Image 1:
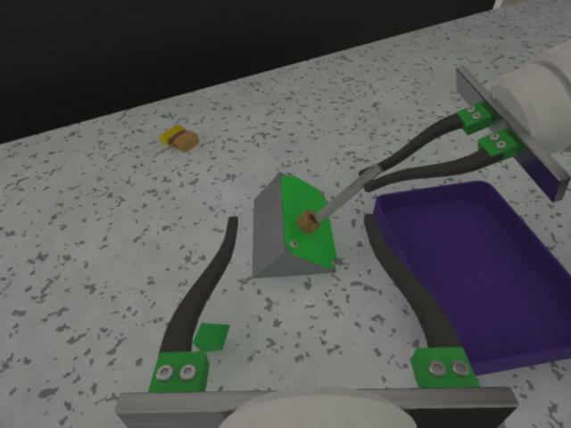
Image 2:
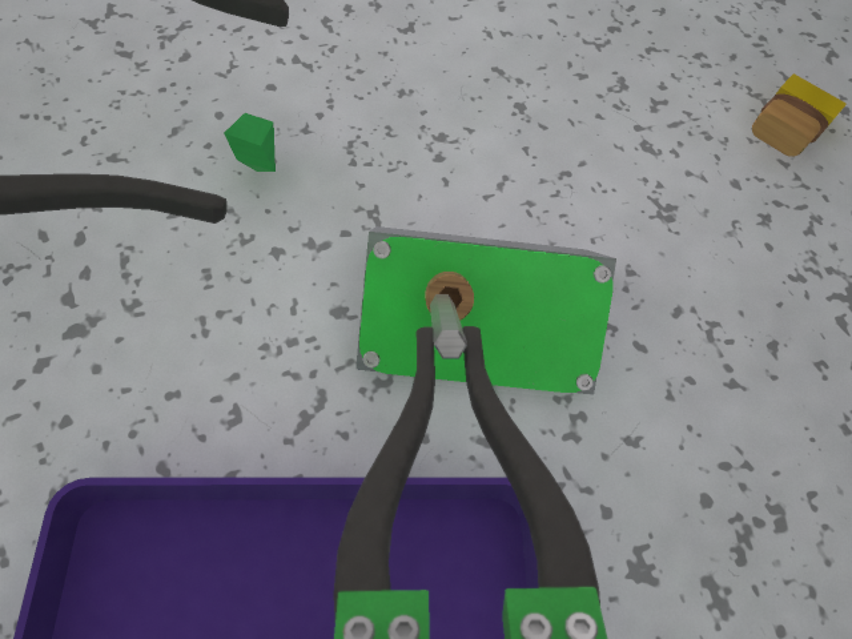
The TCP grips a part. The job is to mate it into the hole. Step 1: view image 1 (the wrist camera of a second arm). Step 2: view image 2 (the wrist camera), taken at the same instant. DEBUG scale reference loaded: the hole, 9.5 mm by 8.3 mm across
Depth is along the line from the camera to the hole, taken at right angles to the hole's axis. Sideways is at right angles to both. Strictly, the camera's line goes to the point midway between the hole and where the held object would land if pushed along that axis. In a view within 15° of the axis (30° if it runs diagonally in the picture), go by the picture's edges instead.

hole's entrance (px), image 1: (313, 218)
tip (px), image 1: (317, 219)
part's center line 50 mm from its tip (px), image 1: (361, 182)
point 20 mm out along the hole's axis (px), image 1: (329, 204)
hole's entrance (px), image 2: (449, 298)
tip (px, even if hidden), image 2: (442, 304)
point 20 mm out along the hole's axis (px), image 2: (452, 307)
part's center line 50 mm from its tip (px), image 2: (447, 331)
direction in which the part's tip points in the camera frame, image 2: [0.00, -0.19, 0.98]
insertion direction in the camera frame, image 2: [0.00, -0.19, 0.98]
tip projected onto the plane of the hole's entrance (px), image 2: (441, 302)
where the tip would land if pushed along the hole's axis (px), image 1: (315, 221)
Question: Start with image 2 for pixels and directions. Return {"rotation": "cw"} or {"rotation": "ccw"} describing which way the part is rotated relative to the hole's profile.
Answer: {"rotation": "ccw"}
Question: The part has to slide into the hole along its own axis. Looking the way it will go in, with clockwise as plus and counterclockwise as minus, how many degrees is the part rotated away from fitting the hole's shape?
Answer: -7°
